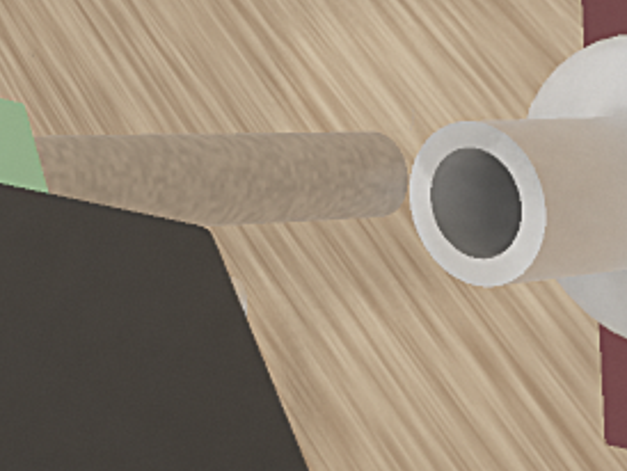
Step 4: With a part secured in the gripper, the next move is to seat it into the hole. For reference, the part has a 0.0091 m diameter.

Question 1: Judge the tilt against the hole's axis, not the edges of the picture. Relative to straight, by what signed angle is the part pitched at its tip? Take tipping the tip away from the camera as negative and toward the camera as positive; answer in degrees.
+2°

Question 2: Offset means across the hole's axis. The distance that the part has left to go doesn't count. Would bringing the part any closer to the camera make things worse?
No

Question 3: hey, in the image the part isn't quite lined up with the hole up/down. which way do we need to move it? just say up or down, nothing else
down

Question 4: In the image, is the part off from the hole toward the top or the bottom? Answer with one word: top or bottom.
top
